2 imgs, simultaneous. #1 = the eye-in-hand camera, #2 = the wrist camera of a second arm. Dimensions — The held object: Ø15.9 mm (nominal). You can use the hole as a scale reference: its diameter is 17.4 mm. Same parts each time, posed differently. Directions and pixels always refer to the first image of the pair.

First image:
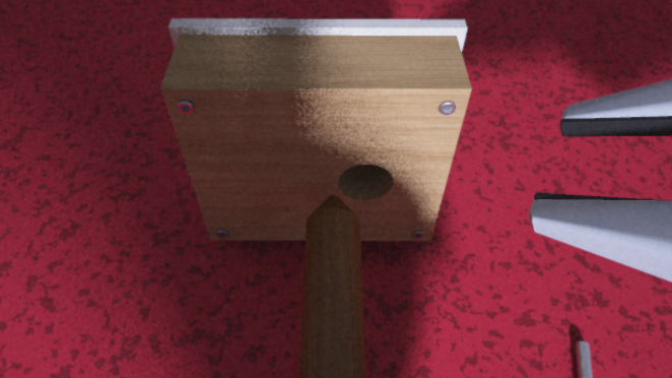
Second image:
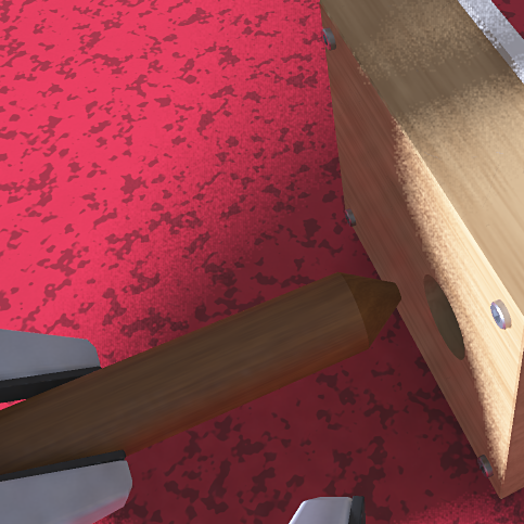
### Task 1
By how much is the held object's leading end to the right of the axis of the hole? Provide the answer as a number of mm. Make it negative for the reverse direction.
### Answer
-10.1
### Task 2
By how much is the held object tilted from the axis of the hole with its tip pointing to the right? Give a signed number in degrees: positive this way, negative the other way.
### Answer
+0.2
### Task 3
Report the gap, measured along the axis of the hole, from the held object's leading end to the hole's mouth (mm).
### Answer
5.1 mm

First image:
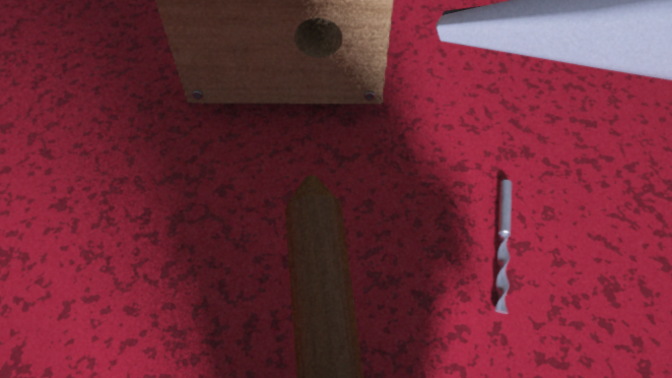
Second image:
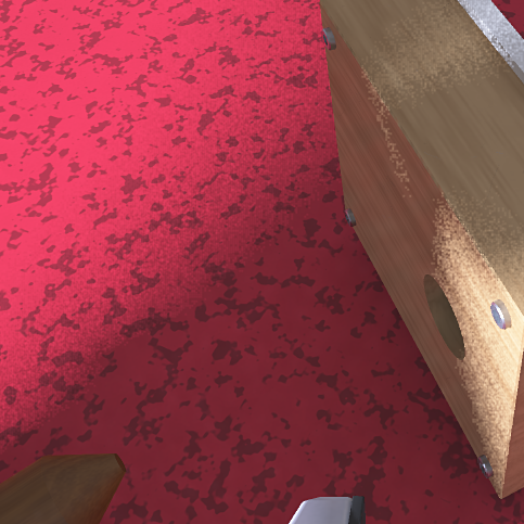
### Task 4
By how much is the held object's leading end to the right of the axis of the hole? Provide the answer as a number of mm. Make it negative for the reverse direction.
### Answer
-0.8
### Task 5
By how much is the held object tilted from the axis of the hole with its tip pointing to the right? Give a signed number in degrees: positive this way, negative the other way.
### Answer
-6.9
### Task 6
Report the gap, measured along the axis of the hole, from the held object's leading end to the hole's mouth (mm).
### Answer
61.3 mm

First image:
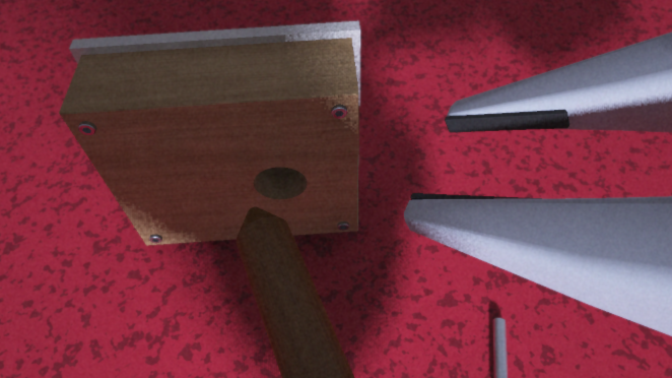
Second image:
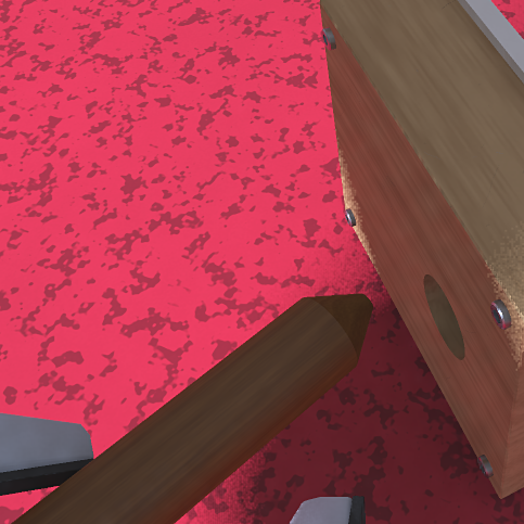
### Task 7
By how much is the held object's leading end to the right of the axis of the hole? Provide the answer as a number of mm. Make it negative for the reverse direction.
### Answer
-8.1
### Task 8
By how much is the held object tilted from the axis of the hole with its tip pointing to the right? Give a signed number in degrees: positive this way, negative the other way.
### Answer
-18.6
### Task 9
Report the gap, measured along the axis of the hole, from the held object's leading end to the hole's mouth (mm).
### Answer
12.4 mm

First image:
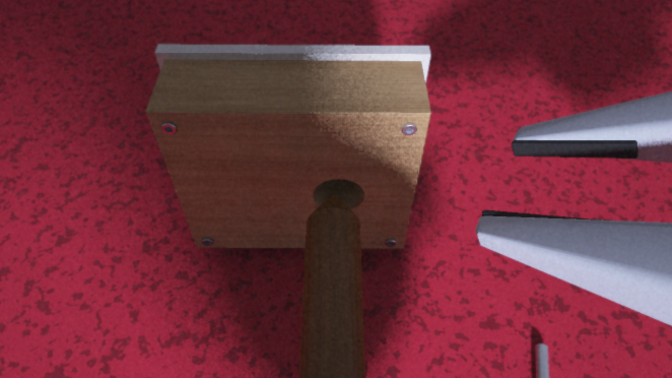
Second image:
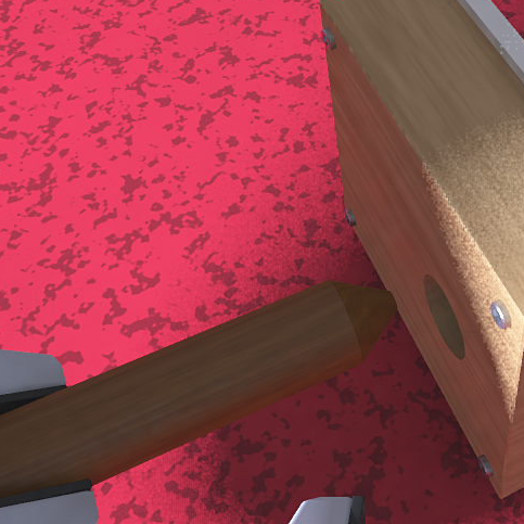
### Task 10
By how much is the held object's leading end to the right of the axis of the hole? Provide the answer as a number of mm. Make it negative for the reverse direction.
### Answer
-1.7
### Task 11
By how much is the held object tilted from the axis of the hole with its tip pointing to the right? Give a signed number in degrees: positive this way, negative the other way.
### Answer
0.0
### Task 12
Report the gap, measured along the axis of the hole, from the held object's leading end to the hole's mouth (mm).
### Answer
9.3 mm

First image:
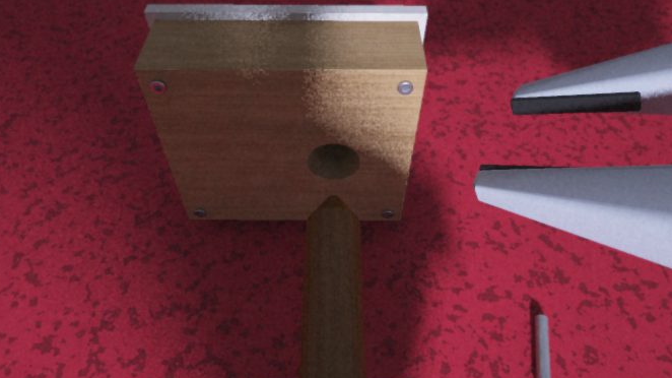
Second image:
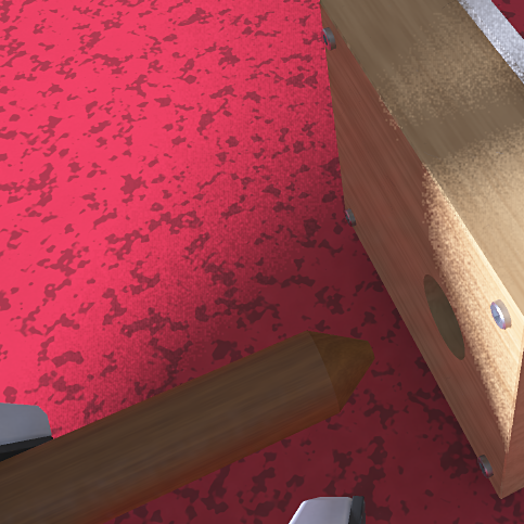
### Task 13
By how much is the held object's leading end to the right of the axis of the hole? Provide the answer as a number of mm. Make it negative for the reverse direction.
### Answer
0.0
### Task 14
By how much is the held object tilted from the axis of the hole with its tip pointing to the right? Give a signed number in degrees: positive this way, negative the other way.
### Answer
0.0
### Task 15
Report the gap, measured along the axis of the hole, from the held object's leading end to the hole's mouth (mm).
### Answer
15.1 mm
